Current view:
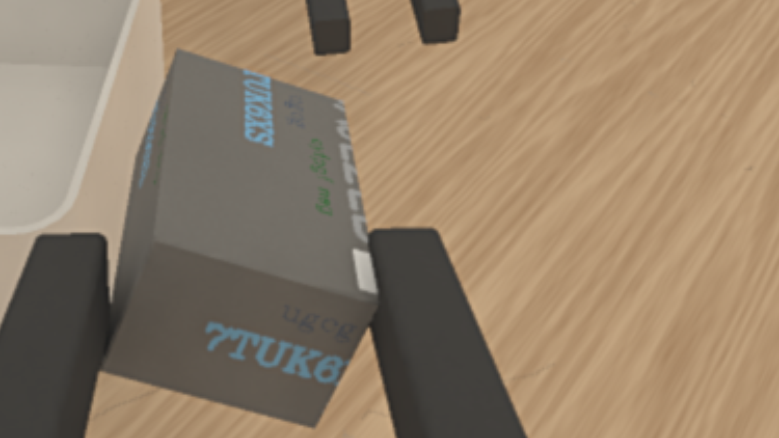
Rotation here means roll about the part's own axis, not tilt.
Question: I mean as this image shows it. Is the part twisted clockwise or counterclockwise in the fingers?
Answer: Clockwise
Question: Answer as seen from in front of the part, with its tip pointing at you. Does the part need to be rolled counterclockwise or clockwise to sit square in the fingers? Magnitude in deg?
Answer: 20.5° clockwise
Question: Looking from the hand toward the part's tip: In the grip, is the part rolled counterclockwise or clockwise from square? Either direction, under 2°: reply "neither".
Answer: Clockwise
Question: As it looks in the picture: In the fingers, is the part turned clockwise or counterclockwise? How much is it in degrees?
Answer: 20.5° clockwise
